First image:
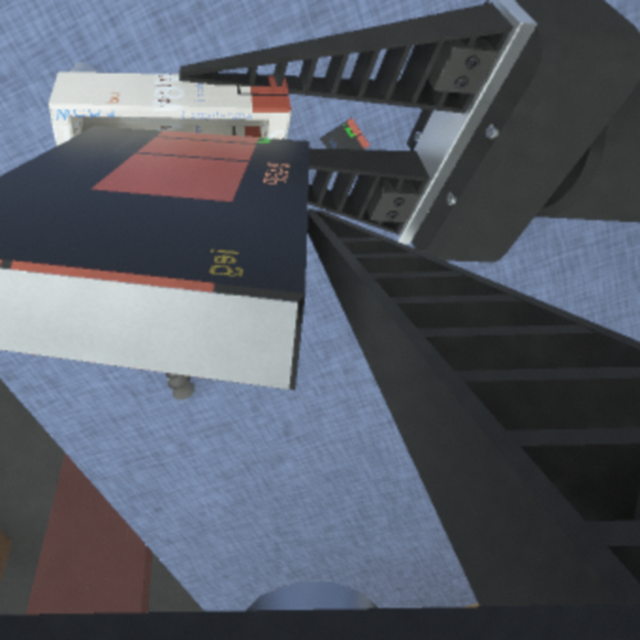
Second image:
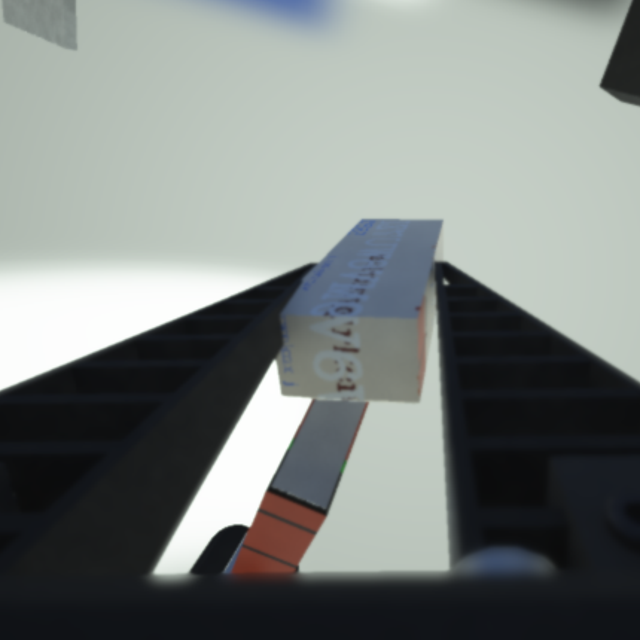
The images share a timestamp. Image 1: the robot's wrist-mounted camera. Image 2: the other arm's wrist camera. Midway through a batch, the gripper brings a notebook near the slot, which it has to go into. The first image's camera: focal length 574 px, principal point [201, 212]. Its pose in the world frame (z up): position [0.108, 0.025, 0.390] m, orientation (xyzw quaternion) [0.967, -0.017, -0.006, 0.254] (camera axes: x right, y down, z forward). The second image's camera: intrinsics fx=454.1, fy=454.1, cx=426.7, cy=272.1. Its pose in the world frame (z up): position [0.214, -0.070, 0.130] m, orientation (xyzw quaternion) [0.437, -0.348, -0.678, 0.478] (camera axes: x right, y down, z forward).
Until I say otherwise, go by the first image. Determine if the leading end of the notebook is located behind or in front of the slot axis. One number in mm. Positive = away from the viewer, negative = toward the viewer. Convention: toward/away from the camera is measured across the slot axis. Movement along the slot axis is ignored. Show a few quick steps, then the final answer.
The first image: tip at [198, 157], slot at [170, 138]
The second image: tip at [343, 395], slot at [376, 319]
Let g be the gap along the axis, d the offset away from the first image's camera, and s the offset to the right in the first image
s ≈ 9.7 mm
In the first image it looks 5.5 mm out along the axis: 0.62 g + 0.78 d - 0.03 s = 5.5
In the second image it looks 22.3 mm out along the axis: 0.9 g + 0.09 d + 0.43 s = 22.3
Solving: g = 21.1 mm, d = -9.3 mm
=> -9.3
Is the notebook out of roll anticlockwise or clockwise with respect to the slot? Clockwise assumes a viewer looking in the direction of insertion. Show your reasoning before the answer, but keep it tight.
Across its tip, its midline runs from [98, 149] to [305, 165]
Matched to the slot, that would run from [98, 146] to [304, 169]
So it's rolled about 2° anticlockwise
=> Anticlockwise
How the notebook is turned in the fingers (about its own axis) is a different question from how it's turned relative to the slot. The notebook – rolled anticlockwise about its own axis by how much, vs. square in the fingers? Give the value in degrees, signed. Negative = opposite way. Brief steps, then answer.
Across its tip, its midline runs from [98, 149] to [305, 165]
Square in the fingers, that would run from [98, 155] to [305, 159]
So it's rolled about 4° clockwise
=> -4
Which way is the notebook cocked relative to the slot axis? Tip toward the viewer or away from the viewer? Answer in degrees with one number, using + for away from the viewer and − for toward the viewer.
+26
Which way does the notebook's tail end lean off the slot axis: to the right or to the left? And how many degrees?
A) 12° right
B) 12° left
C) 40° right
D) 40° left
B
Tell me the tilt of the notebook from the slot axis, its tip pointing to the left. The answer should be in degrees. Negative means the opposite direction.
-12
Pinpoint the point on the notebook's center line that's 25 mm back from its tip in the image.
[182, 178]
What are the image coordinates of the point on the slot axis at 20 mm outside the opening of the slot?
[168, 176]
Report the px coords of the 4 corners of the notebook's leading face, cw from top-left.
[97, 128], [307, 143], [303, 187], [98, 170]
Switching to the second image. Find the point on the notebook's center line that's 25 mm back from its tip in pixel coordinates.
[321, 441]
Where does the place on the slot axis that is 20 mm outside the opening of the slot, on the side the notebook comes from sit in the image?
[380, 375]
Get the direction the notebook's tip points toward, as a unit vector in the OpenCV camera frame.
[0.39, -0.75, -0.53]
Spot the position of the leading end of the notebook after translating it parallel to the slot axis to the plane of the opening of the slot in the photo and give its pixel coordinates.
[337, 333]
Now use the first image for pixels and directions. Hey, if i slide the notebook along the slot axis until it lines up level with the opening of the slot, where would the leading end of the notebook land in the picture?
[198, 117]
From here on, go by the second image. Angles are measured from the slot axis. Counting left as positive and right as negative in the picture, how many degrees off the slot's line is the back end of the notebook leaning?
21°
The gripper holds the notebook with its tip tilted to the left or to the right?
The tip is tilted to the right.
